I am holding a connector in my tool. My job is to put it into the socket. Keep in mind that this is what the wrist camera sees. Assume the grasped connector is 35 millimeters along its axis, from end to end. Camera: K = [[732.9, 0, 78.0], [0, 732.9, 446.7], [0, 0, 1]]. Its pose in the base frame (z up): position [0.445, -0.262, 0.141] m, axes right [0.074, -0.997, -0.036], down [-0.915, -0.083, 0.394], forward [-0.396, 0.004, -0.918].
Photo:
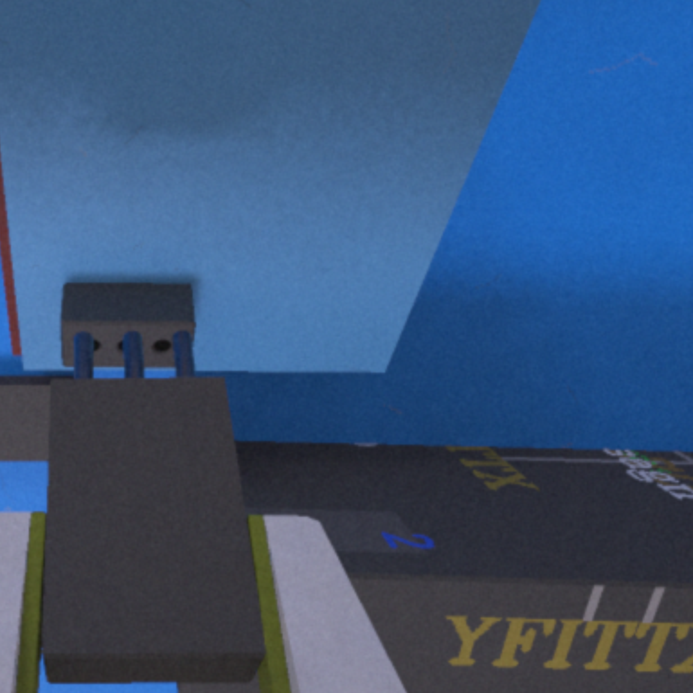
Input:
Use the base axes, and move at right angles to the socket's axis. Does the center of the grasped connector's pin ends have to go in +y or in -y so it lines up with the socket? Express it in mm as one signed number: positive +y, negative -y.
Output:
-1.8
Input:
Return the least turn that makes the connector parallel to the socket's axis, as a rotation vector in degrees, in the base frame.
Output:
[-2, 3, -1]
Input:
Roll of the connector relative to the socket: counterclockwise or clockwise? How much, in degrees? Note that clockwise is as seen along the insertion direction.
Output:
0 degrees
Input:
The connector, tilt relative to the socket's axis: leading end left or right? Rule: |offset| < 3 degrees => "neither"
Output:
neither
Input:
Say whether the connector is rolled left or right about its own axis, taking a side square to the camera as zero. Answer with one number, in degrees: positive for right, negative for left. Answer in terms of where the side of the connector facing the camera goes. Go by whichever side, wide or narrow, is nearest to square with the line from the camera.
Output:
5
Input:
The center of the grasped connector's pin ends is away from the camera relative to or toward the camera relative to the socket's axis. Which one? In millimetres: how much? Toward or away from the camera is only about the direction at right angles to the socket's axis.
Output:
toward, 20.7 mm
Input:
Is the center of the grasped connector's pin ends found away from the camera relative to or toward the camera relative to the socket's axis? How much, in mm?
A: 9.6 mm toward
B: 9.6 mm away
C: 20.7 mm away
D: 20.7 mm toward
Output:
D
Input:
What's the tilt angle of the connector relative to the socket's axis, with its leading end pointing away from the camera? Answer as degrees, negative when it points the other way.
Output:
-4
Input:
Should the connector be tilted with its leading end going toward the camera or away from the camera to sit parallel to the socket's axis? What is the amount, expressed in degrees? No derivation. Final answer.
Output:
away, 4 degrees
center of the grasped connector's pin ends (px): (132, 337)
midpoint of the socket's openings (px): (126, 347)
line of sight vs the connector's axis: 45 degrees
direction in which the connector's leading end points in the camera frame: [0.00, -0.81, 0.59]
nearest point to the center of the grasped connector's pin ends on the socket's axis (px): (128, 462)
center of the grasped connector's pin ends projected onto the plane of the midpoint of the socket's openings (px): (129, 220)
